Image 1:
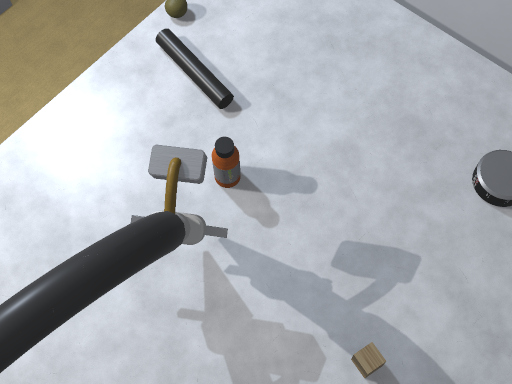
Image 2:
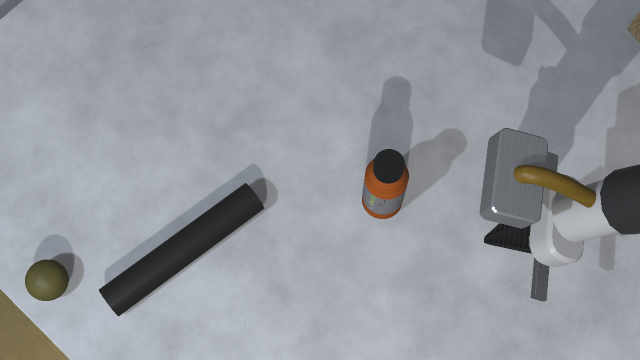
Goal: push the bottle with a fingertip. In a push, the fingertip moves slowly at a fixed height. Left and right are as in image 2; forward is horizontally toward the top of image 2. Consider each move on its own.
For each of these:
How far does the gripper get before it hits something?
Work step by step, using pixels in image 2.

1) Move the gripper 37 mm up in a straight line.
Path of the gripper's tip: [486, 240] to [494, 229]
Height above the table: 40 mm to 77 mm
Nothing is in the way.
Answer: All the way

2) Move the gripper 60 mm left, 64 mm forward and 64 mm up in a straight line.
Path of the gripper's tip: [486, 240] to [427, 151]
Height above the table: 40 mm to 104 mm
Nothing is in the way.
Answer: All the way

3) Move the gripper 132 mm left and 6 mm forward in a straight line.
Path of the gripper's tip: [486, 240] to [346, 234]
Height above the table: 40 mm to 40 mm
Nothing is in the way.
Answer: All the way
